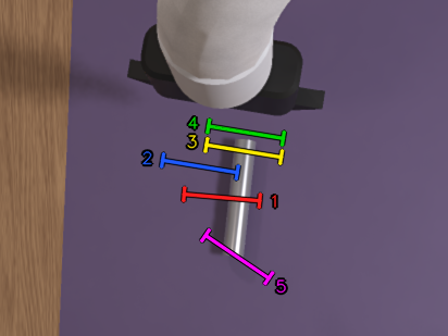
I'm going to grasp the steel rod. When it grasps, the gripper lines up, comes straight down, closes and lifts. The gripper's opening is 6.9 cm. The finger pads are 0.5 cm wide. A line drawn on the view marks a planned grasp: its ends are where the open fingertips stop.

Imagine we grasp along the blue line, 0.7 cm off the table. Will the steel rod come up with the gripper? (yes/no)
no
